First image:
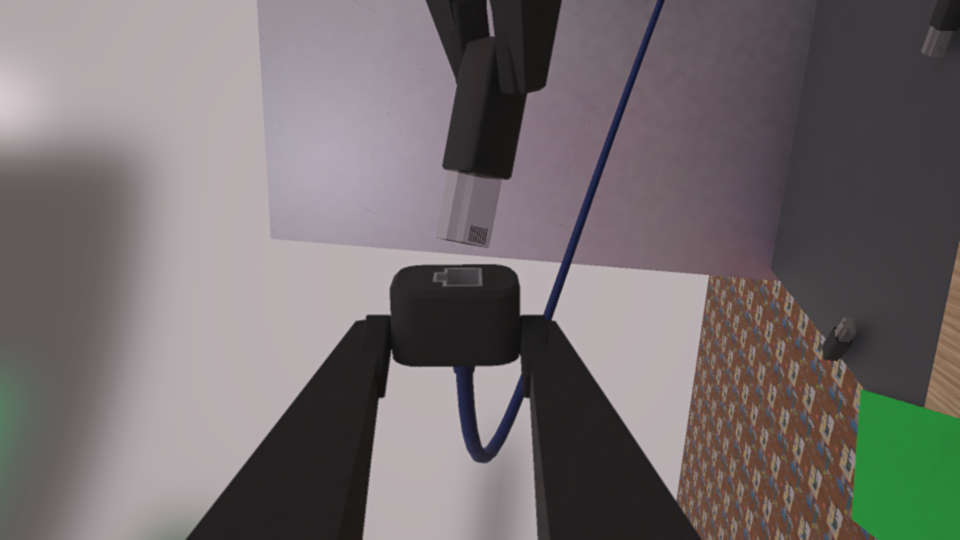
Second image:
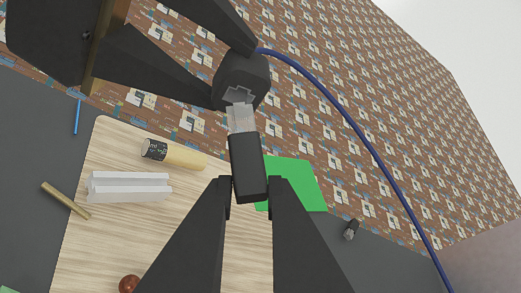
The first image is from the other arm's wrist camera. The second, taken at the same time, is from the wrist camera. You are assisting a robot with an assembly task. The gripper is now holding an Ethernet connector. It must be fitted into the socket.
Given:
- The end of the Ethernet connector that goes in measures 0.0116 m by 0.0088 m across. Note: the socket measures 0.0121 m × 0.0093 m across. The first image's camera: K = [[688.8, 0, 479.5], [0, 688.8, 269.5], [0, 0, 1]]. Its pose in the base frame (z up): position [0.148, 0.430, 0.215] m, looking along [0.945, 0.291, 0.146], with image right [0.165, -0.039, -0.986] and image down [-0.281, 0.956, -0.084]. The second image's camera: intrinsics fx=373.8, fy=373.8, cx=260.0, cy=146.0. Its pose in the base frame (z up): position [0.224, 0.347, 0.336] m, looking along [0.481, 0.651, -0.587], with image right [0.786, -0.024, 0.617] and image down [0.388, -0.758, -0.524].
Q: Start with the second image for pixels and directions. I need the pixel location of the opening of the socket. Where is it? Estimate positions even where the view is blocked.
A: (238, 97)
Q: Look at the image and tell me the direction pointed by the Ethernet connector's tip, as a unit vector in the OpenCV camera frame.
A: [-0.15, -0.88, 0.45]
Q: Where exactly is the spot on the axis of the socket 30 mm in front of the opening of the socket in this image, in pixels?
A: (239, 145)
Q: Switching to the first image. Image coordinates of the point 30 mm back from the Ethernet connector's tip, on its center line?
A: (488, 105)
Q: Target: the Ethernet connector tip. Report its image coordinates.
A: (462, 242)
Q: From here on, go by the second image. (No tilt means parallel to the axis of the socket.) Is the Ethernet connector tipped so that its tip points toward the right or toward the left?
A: Its tip points toward the left.
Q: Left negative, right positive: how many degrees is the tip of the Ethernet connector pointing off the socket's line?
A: -6°
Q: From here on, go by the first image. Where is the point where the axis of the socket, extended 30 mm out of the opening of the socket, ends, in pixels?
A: (460, 138)
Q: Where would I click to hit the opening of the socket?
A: (462, 276)
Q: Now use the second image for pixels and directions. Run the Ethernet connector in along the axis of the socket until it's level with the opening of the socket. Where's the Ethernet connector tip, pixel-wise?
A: (238, 97)
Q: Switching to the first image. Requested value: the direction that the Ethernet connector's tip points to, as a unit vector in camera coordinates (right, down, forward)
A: [-0.19, 0.98, 0.07]
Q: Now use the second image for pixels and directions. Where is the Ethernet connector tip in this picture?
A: (239, 108)
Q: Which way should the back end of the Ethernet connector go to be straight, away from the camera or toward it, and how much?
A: Toward the camera, 16 degrees.
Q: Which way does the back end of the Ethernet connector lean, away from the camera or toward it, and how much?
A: Away from the camera, 16 degrees.
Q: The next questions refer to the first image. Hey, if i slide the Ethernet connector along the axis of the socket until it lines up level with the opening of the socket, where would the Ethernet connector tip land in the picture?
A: (463, 276)
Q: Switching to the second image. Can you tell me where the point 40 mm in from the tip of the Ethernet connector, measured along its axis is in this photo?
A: (251, 193)
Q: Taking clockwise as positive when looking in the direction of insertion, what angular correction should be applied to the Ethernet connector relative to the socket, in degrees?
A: 28°
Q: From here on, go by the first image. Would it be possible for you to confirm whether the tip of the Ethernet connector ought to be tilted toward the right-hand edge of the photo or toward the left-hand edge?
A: It ought to be tilted toward the right-hand edge.
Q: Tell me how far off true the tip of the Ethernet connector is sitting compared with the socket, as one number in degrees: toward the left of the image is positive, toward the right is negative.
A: 11°
